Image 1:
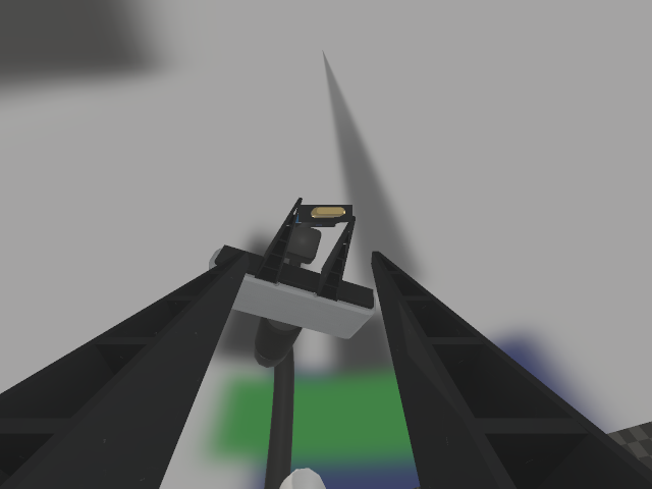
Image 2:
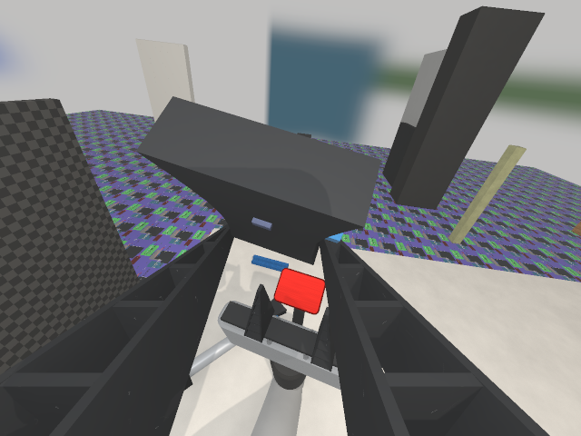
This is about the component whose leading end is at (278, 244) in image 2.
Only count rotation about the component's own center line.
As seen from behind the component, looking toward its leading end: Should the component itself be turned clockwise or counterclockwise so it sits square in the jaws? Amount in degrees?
19 degrees counterclockwise
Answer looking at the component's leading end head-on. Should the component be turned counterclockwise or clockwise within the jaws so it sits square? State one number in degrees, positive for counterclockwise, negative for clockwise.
-19
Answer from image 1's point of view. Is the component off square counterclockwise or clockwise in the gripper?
Counterclockwise
